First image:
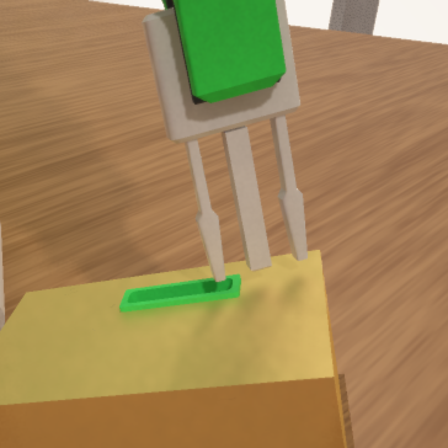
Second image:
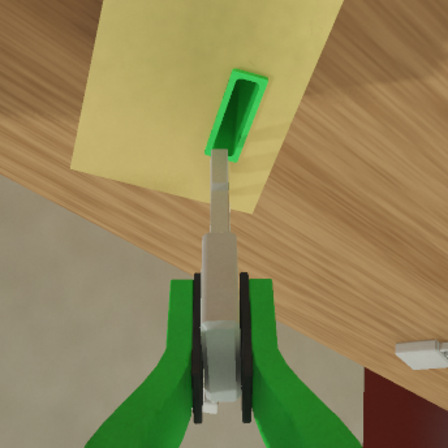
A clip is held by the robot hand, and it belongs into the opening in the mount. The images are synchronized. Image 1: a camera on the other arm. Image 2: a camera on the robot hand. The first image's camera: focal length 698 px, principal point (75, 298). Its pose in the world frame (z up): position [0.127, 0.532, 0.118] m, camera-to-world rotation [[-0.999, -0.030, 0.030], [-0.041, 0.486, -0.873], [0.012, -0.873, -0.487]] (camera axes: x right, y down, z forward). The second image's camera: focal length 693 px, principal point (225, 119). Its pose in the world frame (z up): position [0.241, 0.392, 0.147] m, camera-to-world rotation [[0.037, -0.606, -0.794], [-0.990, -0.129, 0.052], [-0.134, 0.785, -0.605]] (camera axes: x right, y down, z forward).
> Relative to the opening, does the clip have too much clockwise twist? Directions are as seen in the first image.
No.

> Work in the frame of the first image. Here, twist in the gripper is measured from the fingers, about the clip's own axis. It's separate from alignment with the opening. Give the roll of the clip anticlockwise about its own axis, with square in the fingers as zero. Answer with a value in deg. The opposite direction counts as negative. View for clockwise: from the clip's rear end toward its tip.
1.5

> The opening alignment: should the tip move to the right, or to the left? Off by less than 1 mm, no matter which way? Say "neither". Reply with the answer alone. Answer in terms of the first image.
left

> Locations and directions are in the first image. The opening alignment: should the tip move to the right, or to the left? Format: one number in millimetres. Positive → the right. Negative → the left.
-17.4

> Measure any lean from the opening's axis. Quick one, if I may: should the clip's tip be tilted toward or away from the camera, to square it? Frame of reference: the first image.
Away

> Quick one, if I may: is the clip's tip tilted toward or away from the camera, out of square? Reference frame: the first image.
Toward

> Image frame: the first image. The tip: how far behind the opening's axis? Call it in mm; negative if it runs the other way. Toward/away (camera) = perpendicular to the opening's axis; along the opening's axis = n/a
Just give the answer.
-1.5
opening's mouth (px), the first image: (179, 290)
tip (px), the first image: (259, 267)
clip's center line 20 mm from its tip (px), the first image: (242, 175)
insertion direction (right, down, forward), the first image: [0.27, 0.87, 0.40]
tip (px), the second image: (220, 178)
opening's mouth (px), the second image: (235, 119)
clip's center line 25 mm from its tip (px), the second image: (221, 253)
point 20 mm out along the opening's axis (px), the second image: (230, 173)
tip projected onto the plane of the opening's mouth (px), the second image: (221, 173)
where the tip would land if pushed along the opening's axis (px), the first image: (261, 276)

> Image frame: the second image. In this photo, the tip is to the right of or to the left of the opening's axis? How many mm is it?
2.3 mm left

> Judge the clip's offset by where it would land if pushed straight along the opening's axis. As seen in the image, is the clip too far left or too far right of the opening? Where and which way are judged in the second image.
Too far left

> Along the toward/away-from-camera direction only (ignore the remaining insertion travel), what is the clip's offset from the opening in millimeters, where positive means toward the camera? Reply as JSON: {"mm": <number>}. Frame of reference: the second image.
{"mm": -17.3}

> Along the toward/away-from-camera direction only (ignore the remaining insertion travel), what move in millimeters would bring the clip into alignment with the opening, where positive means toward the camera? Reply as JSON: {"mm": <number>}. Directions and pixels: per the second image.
{"mm": 17.3}
